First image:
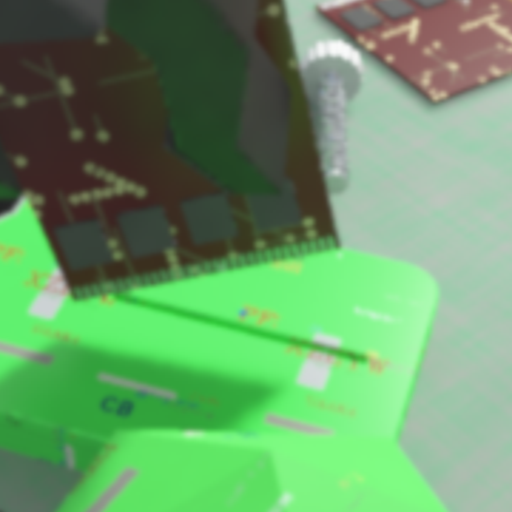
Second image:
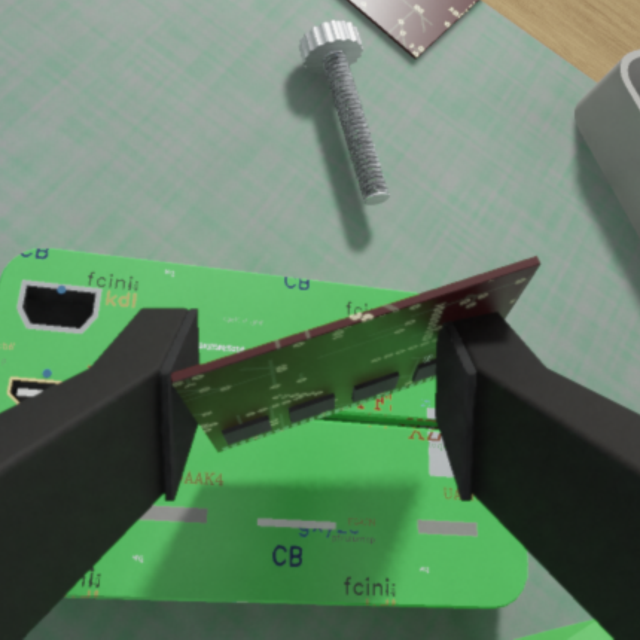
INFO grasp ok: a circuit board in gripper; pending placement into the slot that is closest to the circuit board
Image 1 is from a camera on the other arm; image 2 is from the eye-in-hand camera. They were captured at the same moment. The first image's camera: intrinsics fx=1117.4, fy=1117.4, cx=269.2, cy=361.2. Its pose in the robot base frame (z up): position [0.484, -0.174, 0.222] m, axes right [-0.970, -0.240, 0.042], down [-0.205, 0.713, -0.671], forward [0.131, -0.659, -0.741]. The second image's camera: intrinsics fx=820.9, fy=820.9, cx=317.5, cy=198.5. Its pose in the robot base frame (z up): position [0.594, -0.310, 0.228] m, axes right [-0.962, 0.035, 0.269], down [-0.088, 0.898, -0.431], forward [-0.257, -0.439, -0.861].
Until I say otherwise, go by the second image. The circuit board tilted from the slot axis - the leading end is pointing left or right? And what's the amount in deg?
Right, 16°

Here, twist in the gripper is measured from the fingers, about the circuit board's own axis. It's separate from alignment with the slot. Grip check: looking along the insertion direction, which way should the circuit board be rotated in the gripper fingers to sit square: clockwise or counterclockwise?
Clockwise

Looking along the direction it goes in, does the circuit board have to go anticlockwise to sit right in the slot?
No

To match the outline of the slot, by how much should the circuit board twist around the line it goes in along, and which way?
Clockwise, 20°.

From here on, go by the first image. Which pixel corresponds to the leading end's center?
(205, 274)

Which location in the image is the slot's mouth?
(236, 326)

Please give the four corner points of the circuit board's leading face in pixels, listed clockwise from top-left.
(79, 298), (336, 246), (336, 250), (78, 302)

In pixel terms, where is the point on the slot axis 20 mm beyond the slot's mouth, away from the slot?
(238, 263)

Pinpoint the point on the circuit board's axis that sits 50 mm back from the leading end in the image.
(139, 79)

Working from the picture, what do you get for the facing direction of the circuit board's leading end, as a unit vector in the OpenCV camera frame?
[0.22, 0.70, 0.68]

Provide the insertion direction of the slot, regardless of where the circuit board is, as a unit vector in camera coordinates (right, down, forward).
[-0.04, 0.67, 0.74]

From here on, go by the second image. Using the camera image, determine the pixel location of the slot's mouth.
(359, 419)

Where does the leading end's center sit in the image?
(347, 405)

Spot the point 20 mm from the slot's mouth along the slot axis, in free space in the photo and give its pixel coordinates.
(387, 401)

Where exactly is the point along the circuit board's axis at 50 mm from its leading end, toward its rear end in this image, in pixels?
(357, 342)

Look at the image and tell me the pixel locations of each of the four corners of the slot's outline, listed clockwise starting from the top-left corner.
(237, 404), (472, 424), (473, 432), (236, 413)

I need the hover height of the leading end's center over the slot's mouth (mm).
14.5 mm

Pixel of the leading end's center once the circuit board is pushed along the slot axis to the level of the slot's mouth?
(330, 418)

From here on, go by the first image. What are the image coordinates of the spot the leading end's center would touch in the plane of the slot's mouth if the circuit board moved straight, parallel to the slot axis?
(205, 319)
